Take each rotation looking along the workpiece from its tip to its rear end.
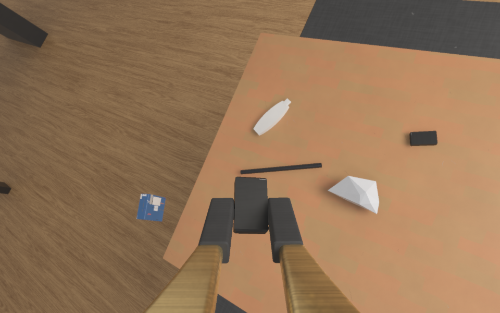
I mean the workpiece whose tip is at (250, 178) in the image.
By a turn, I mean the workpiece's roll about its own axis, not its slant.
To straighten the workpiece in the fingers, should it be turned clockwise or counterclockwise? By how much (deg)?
clockwise, 7.8 degrees
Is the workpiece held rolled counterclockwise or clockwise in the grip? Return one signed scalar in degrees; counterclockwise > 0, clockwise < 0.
7.8
